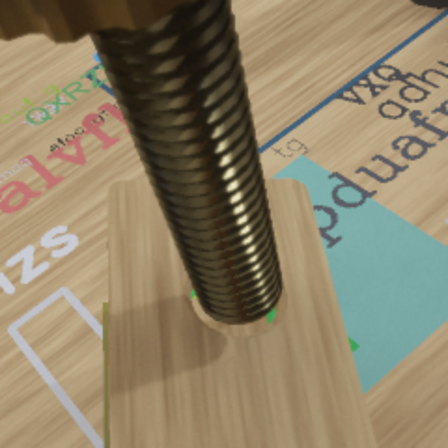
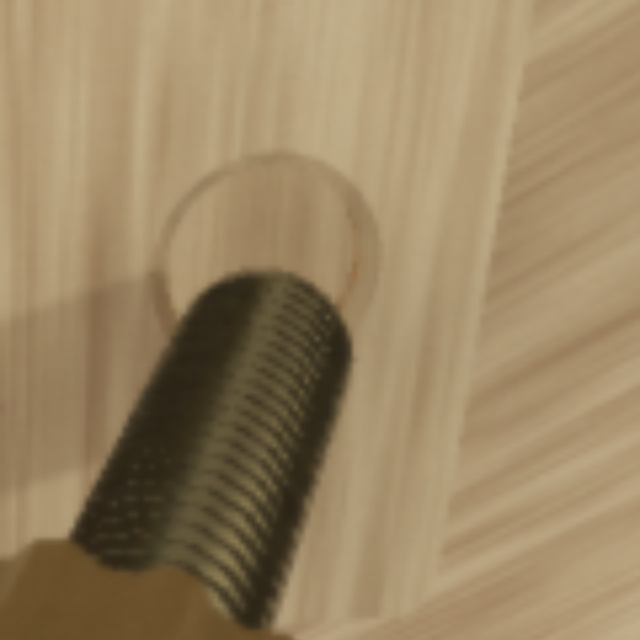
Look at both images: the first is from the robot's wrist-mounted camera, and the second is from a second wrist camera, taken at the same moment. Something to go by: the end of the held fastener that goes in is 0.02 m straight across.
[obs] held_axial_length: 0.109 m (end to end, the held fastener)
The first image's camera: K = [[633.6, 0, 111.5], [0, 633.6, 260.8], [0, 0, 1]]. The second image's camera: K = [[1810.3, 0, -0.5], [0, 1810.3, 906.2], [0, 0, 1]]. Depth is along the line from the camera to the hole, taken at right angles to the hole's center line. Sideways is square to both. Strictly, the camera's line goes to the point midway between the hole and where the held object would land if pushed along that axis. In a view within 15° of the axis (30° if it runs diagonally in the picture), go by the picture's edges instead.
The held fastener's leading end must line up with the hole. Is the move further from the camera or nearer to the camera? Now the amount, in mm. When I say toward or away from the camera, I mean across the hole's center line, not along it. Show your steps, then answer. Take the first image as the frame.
The first image: tip at [239, 288], hole at [235, 293]
The second image: tip at [263, 355], hole at [265, 272]
Let g be the gap along the axis, d the offset away from the first image's camera, and s the offset to the right in the first image
s ≈ 0.6 mm
In the first image it looks 1.4 mm out along the axis: 0.57 g + 0.82 d = 1.4
In the second image it looks 7.5 mm out along the axis: 0.37 g - 0.6 d + 0.71 s = 7.5
Solving: g = 10.3 mm, d = -5.4 mm
=> further, 5.4 mm
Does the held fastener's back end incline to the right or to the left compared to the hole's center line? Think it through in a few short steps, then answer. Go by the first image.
Tip at [239, 288]
50 mm back along its center line: [195, 136]
If it were straight, that would be at [289, 119]
The difference has a component of 85.3 px to the left
At about 6.1 px/mm, that's 85.3 / 6.1 = 14.0 mm
Its back end leans asin(14.0 / 50) = 16° that way, so its tip points to the right
=> left
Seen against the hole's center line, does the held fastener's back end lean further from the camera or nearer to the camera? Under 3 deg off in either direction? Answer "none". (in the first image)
nearer
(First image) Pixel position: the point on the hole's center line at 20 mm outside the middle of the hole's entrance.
[249, 244]
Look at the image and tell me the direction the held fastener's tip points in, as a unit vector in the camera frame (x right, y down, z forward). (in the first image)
[0.31, 0.54, 0.78]
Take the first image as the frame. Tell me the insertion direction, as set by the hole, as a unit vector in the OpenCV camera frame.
[0.00, 0.59, 0.81]
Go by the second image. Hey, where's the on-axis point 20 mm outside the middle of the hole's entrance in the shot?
[296, 339]
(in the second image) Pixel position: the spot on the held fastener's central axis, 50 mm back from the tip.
[171, 579]
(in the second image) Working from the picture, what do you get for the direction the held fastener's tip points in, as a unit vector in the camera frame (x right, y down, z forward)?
[0.27, -0.61, 0.74]
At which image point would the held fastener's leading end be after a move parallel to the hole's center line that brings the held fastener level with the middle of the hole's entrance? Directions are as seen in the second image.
[248, 320]
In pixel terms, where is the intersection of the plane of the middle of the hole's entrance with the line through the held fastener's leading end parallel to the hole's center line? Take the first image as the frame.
[232, 312]
